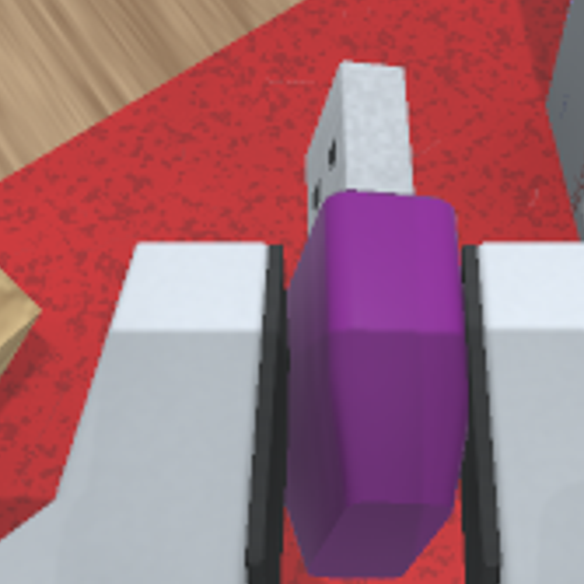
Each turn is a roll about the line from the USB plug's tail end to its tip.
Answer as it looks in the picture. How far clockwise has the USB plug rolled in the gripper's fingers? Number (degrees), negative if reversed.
14
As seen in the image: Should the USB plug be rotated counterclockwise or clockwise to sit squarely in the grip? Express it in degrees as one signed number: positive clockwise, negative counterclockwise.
-14
